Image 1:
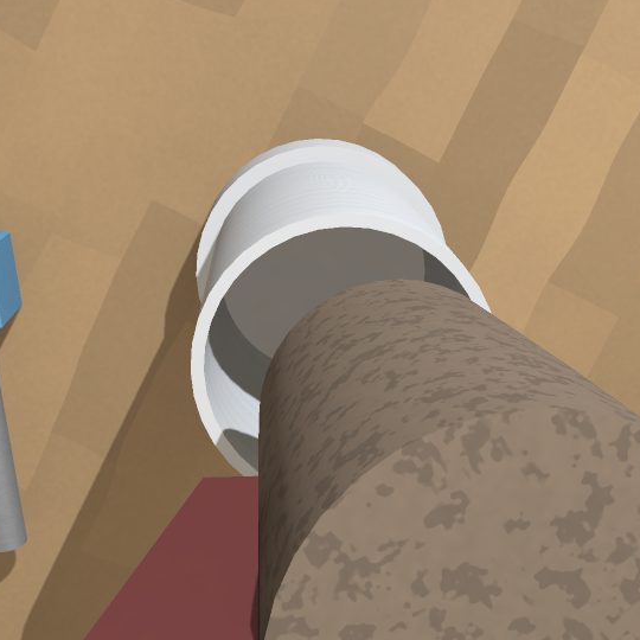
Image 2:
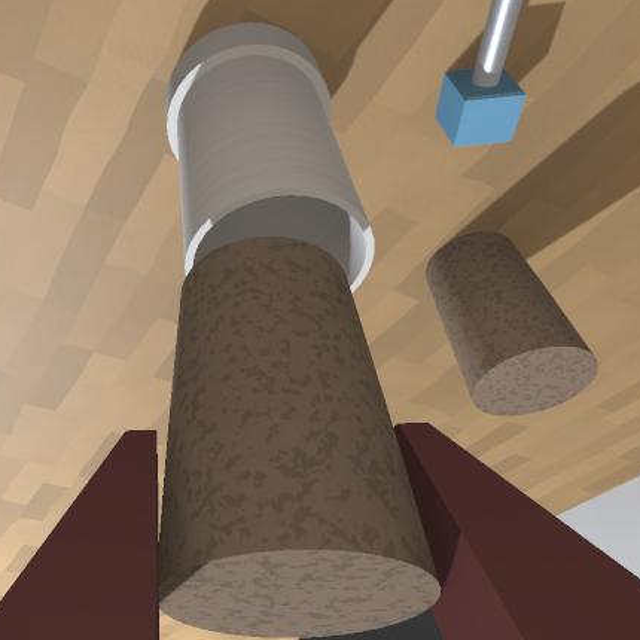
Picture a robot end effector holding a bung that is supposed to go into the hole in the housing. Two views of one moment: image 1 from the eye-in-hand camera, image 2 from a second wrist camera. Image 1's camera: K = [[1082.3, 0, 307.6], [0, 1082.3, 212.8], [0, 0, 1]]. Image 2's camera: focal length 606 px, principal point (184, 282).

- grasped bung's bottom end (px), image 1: (395, 412)
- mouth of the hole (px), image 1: (345, 365)
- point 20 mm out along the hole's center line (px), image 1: (365, 446)
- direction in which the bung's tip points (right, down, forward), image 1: [-0.09, -0.14, 0.99]
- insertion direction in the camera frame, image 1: [-0.04, -0.16, 0.99]
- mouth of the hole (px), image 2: (278, 264)
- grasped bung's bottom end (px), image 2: (263, 297)
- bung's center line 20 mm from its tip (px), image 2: (276, 422)
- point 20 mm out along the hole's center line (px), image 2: (301, 370)
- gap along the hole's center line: 8.5 mm
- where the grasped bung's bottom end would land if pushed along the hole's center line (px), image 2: (256, 257)
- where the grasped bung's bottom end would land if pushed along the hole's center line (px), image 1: (384, 381)
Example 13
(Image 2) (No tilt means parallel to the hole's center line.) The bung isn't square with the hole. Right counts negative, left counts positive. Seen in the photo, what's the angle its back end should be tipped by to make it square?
-3°
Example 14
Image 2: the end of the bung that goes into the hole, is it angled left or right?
right
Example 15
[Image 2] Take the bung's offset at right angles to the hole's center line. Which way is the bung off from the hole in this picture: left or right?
left
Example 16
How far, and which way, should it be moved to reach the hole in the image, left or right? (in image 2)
3.1 mm right
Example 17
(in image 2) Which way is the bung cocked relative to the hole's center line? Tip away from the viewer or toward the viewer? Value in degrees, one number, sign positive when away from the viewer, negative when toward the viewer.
0
